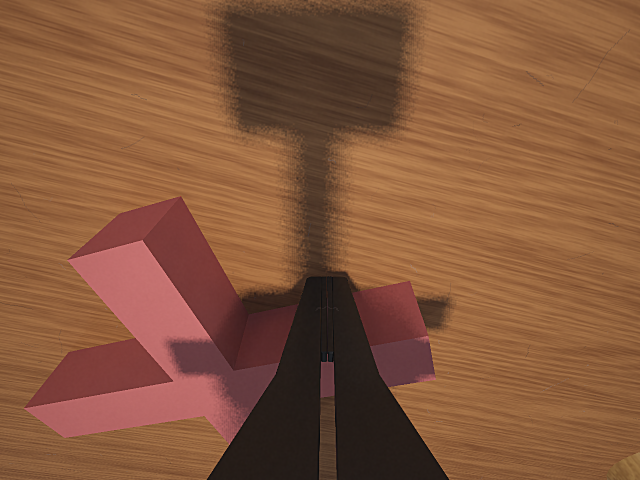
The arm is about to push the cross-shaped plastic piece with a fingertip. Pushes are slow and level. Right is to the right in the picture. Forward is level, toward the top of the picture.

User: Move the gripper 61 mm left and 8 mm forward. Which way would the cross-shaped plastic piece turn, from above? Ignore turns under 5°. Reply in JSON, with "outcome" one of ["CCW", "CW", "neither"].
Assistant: {"outcome": "CCW"}

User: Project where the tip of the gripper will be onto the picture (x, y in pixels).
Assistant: [165, 262]

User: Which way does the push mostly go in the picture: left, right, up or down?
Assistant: left

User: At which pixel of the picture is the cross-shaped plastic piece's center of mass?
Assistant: [227, 363]

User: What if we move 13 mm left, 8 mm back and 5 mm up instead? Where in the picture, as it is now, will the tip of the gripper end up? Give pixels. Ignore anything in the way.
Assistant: [292, 304]
